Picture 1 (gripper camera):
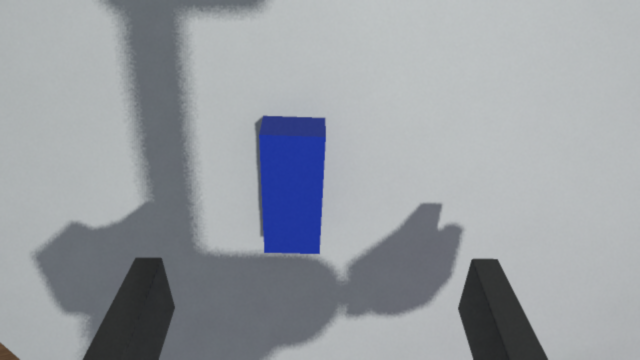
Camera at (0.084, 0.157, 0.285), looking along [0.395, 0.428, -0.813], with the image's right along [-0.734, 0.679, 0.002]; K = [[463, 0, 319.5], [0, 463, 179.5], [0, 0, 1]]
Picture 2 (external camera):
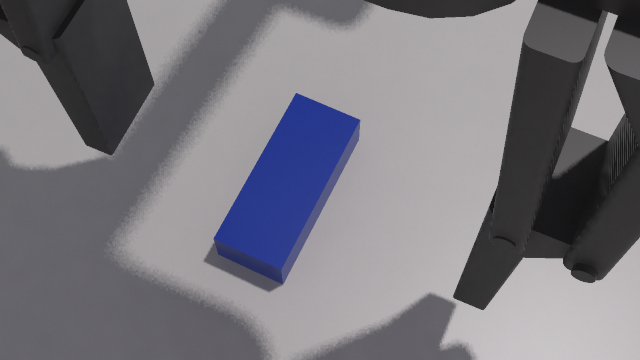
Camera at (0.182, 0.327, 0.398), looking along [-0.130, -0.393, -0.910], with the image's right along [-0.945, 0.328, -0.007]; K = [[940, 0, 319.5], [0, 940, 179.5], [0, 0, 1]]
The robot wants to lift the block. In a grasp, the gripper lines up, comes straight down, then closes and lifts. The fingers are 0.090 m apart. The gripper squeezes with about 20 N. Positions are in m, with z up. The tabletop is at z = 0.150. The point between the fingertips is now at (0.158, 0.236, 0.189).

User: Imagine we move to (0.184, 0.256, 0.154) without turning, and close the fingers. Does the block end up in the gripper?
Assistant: No

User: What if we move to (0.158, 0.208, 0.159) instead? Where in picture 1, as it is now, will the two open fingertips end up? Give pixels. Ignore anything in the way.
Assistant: (125, 172) and (395, 174)

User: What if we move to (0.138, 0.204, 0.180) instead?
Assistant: (126, 167) and (455, 169)
